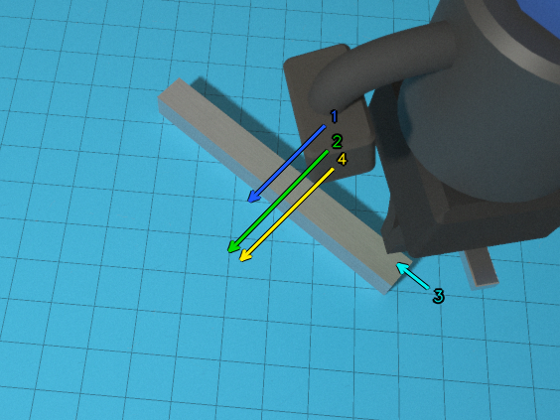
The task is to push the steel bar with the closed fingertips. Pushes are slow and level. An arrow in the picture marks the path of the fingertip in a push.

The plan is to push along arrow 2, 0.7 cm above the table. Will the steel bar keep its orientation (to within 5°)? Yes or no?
No
